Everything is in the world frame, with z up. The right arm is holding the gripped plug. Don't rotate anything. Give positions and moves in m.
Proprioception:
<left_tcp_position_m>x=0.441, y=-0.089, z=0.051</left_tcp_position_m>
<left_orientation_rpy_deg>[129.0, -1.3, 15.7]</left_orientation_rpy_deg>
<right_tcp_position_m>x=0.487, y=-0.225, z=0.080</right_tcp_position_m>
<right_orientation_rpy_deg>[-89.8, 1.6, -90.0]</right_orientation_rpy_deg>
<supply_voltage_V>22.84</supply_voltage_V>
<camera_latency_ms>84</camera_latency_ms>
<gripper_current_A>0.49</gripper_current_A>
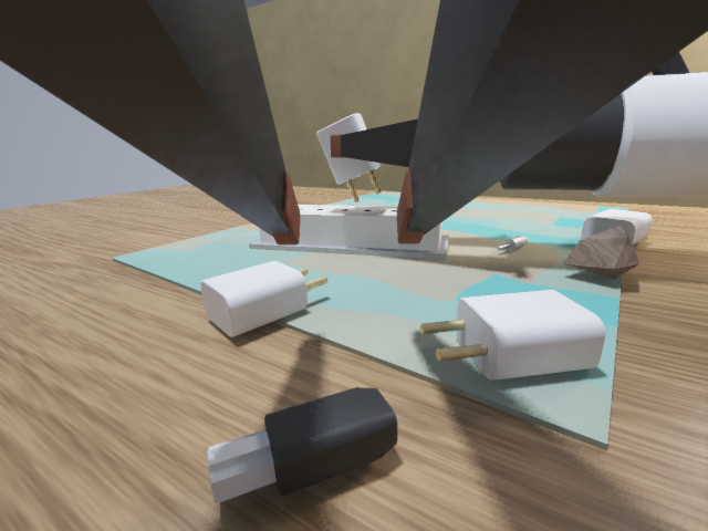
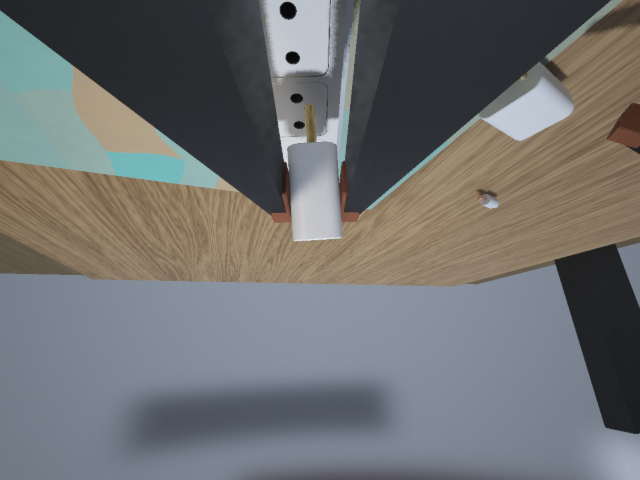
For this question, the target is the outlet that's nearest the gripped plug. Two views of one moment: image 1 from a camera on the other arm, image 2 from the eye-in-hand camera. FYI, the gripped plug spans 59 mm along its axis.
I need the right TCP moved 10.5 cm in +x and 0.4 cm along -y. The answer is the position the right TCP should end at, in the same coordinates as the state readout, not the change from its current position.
x=0.592, y=-0.229, z=0.080
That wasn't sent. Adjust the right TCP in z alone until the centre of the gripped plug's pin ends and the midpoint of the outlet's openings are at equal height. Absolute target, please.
x=0.487, y=-0.225, z=0.069
